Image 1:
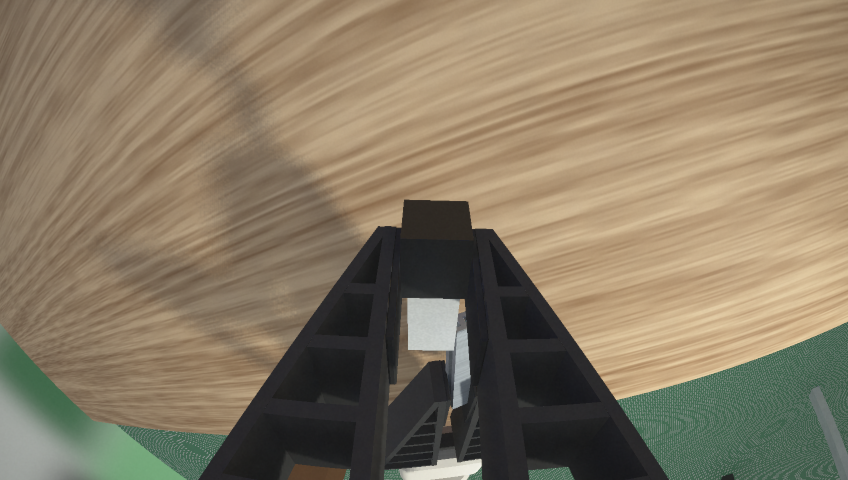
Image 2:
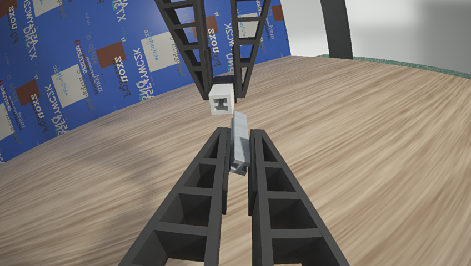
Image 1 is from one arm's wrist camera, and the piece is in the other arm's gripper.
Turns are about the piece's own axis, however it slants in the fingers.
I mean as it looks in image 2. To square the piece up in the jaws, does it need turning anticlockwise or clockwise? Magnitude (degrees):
17° anticlockwise
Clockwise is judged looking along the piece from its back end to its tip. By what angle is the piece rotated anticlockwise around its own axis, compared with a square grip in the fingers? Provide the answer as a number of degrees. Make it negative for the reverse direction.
-17
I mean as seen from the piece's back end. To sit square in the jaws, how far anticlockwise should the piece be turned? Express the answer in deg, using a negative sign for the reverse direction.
+17
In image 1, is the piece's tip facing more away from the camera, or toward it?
Toward
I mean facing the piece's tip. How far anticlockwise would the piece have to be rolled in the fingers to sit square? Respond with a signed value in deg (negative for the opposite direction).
-17
